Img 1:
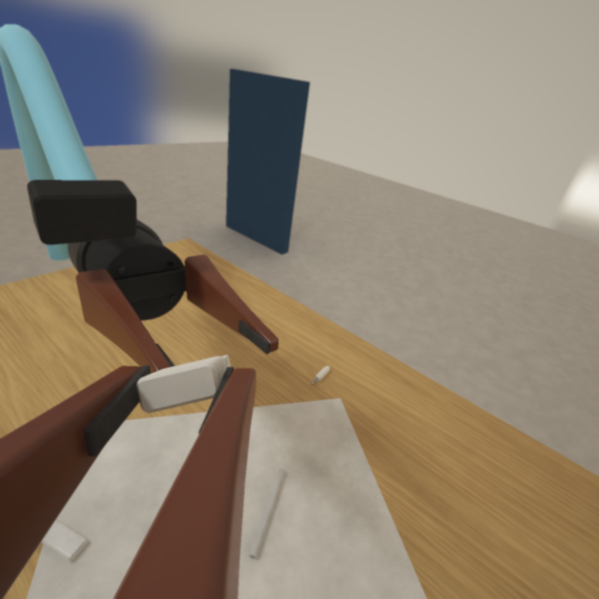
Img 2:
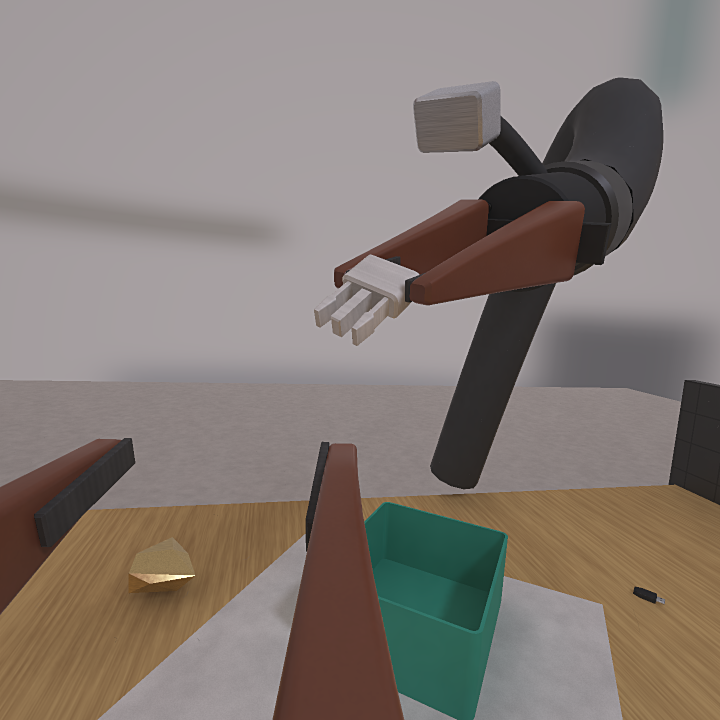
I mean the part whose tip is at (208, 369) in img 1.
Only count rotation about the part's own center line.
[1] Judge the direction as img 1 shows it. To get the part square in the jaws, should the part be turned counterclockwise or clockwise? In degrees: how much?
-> clockwise, 14 degrees
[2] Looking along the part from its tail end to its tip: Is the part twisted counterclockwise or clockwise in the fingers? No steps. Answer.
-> counterclockwise
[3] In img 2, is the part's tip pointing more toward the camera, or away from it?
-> toward
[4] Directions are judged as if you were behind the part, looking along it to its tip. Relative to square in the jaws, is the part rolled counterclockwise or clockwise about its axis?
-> counterclockwise
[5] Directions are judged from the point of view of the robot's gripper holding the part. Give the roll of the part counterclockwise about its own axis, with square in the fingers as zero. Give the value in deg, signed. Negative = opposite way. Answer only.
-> 14
